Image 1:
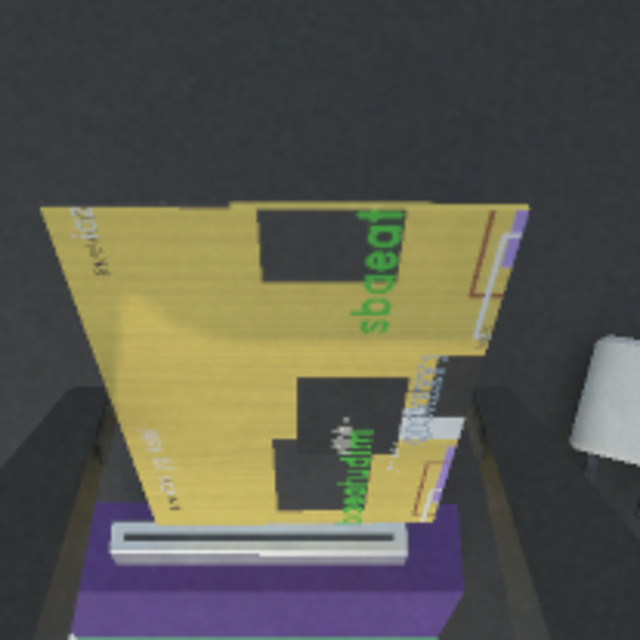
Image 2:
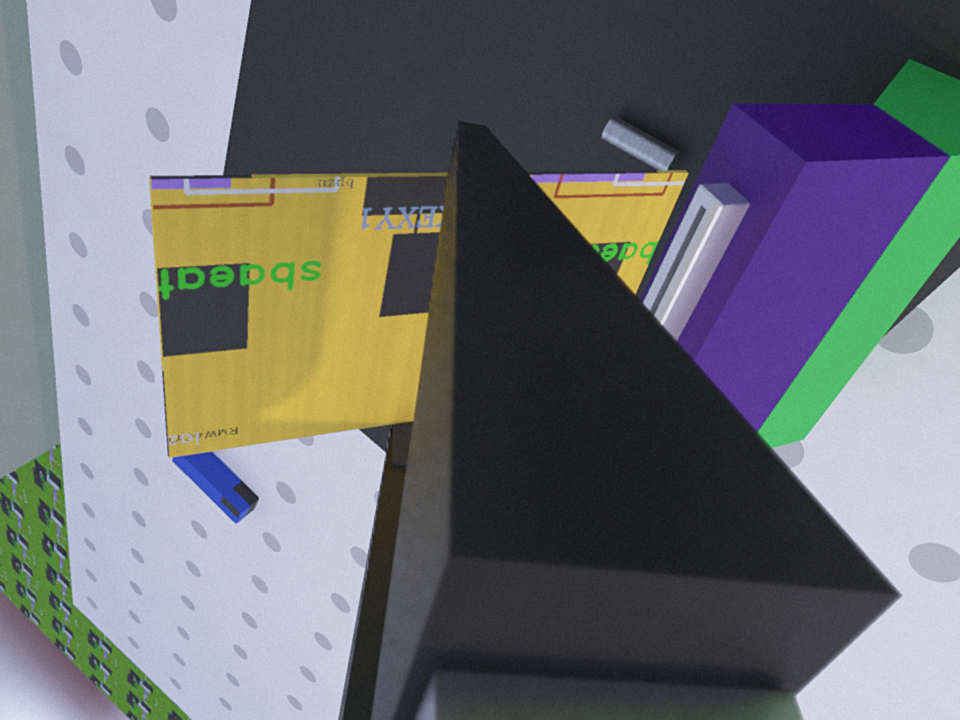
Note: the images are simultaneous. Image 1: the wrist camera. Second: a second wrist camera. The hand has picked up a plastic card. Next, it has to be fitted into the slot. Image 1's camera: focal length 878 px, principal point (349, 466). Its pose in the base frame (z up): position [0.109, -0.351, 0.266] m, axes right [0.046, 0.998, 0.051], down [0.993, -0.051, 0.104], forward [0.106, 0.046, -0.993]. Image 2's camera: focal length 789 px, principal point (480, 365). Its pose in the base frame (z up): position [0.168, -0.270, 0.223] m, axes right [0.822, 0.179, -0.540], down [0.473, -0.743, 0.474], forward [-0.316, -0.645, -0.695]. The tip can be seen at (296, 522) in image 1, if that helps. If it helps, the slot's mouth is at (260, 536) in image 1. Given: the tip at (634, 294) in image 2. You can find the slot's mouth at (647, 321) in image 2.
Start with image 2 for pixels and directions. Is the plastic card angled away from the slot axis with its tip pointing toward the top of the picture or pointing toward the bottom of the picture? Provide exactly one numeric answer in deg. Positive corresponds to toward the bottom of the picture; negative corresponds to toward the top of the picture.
2

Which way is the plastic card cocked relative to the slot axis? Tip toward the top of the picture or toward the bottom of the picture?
down

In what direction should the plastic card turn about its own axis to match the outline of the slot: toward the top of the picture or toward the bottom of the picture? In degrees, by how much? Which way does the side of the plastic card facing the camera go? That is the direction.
1 degree down

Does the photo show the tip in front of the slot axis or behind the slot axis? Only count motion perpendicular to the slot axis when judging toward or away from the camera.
in front

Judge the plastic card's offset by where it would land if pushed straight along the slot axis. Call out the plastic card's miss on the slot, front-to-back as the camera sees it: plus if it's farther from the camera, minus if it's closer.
-4.7 mm

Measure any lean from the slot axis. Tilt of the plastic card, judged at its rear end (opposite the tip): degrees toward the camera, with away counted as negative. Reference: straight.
-2°

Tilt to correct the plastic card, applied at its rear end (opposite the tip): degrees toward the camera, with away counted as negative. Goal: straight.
2°
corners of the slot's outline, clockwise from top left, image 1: (128, 532), (391, 533), (391, 541), (127, 540)
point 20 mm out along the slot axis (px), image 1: (256, 499)
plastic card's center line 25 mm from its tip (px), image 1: (294, 463)
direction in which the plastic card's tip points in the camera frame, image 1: [-0.04, 0.47, 0.88]
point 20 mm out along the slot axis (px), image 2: (566, 333)
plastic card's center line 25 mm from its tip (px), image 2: (520, 305)
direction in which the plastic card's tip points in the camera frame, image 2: [0.90, -0.11, 0.42]
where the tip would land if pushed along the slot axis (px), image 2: (659, 291)
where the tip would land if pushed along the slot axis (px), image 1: (296, 533)

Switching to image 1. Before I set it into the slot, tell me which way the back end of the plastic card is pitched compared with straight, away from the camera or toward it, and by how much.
Away from the camera by 3°

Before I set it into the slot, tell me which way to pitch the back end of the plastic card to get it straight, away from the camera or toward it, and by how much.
Toward the camera by 3°
